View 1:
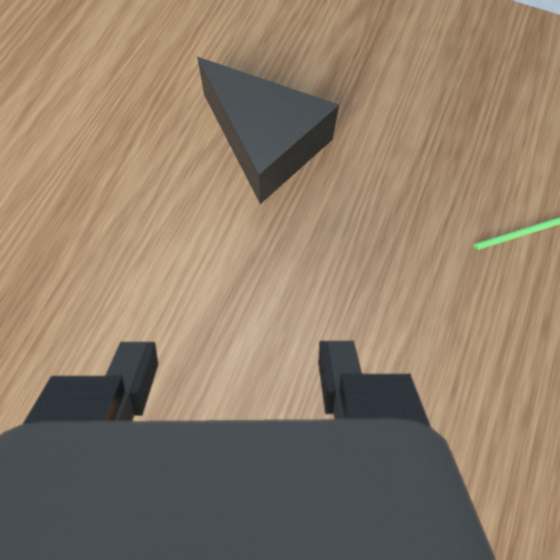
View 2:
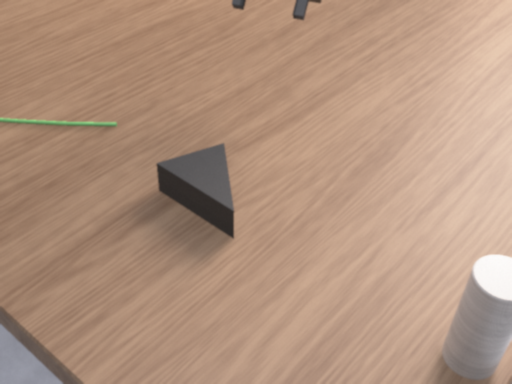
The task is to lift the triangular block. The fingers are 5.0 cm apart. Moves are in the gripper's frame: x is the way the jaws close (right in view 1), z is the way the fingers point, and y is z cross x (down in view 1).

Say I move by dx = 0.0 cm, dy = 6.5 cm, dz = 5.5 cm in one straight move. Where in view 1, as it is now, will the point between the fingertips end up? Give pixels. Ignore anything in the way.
(249, 392)

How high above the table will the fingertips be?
2.3 cm

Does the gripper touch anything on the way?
No.
